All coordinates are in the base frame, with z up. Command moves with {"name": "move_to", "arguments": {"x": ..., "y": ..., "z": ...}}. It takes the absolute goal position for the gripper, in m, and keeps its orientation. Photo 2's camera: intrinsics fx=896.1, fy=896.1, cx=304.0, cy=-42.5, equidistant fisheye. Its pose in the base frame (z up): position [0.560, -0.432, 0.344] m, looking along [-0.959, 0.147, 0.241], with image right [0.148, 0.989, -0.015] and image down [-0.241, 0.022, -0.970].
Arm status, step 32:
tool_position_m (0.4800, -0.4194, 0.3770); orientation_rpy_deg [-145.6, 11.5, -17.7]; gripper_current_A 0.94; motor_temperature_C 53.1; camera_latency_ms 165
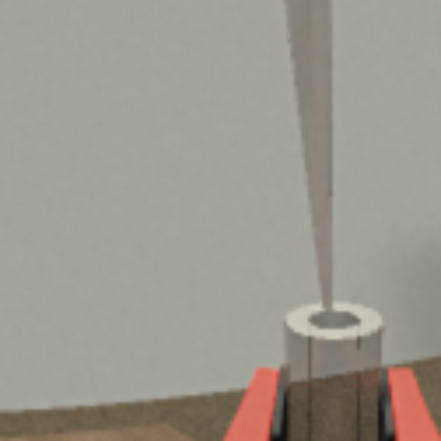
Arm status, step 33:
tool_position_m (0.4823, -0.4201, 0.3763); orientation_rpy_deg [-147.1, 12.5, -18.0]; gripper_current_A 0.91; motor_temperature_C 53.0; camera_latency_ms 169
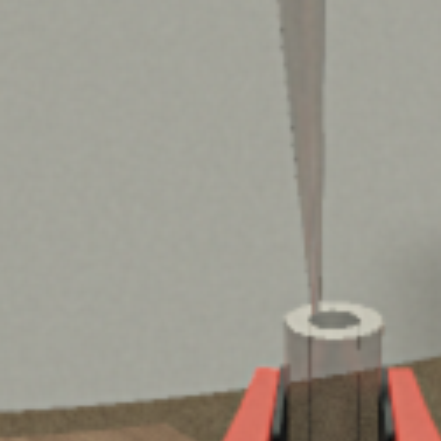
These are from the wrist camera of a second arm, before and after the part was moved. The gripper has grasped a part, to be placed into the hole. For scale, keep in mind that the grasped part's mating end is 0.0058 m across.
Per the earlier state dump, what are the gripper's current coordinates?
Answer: (0.4823, -0.4201, 0.3763)
